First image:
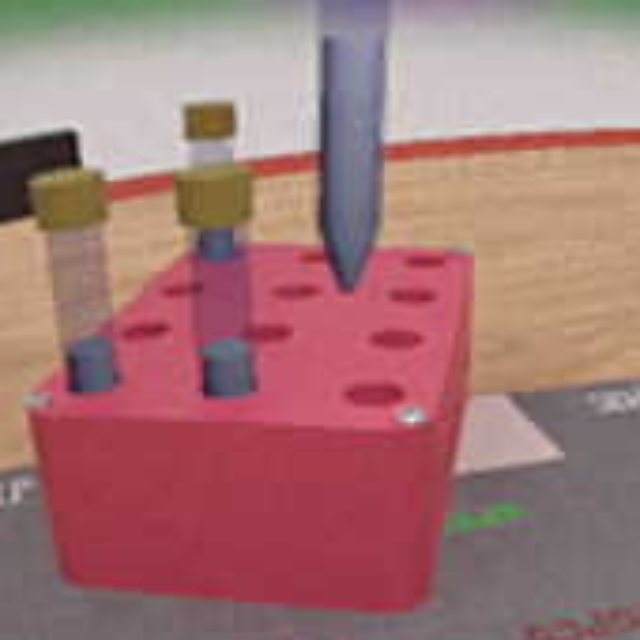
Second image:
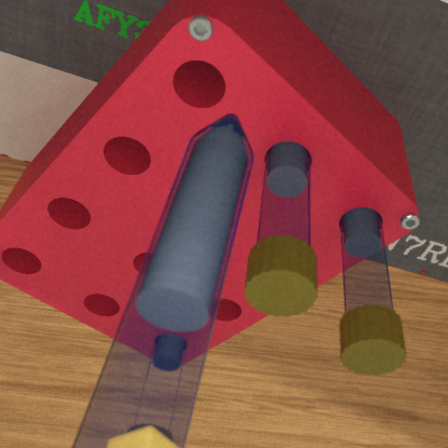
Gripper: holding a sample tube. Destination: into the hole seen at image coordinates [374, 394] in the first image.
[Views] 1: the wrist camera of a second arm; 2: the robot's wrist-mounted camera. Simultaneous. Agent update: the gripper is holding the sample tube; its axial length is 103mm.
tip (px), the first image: x=346, y=291
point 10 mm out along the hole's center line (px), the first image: x=374, y=357
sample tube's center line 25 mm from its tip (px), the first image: x=349, y=182
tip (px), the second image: x=231, y=119
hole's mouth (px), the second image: x=199, y=85
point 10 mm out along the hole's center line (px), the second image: x=194, y=102
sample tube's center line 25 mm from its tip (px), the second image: x=210, y=187
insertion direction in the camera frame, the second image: [0.05, -0.69, 0.72]
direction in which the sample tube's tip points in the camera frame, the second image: [0.12, -0.72, 0.68]
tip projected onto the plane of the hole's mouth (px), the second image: x=243, y=58
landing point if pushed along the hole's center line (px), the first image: x=349, y=420

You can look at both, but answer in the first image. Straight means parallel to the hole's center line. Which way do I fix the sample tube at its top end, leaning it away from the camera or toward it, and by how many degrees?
Toward the camera, 5°

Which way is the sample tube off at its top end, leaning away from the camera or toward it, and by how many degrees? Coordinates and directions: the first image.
Away from the camera, 5°

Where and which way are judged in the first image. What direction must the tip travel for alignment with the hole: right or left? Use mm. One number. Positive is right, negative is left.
6.2

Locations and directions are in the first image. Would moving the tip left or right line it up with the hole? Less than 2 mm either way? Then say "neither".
right

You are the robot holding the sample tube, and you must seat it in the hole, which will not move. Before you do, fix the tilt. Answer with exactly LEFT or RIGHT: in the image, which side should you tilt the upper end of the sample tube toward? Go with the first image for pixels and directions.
LEFT

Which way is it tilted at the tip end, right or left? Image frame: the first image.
left

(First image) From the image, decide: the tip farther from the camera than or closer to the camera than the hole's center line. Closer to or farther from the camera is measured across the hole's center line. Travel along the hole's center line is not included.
closer

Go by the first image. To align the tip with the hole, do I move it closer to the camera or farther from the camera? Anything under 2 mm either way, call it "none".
farther
